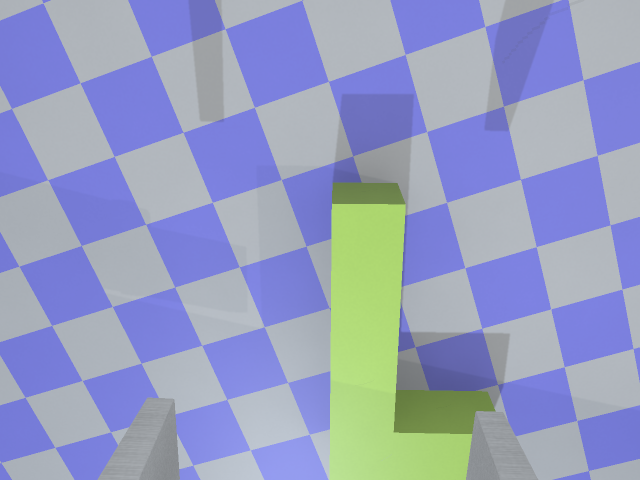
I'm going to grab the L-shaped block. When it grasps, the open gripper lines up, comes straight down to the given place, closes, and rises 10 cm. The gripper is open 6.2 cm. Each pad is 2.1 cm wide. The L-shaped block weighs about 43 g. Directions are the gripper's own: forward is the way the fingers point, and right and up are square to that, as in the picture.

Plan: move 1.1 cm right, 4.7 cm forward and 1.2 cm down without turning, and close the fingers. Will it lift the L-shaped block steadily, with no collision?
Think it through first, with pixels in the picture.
Open fingertips: (259, 369) and (470, 377)
Their height above the table: 1.4 cm
Way in: clear.
The fingers overlap it by 0.8 cm from their tips.
Width at the pads: 1.8 cm
Once gripped, the pads press on it head-on.
Weight: about 43 g
Center of mass: (384, 364), 0.7 cm horizontally from the middle of where it's gripped
The pads can hold that.
Answer: Yes

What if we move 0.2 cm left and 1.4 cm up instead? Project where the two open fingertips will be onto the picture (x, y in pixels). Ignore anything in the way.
(162, 385) and (466, 397)

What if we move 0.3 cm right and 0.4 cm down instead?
(190, 455) and (479, 468)
